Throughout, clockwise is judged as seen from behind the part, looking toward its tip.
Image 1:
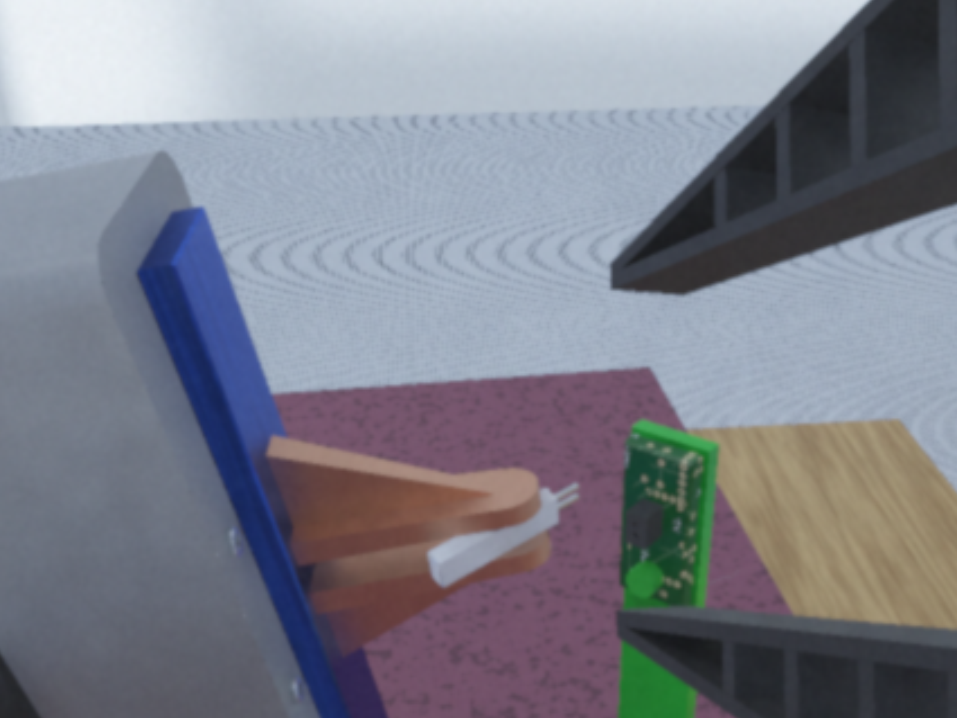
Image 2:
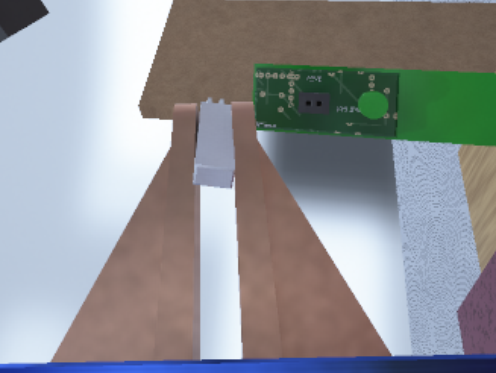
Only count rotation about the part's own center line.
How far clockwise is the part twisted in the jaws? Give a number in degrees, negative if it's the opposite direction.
10
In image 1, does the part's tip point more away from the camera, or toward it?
Away
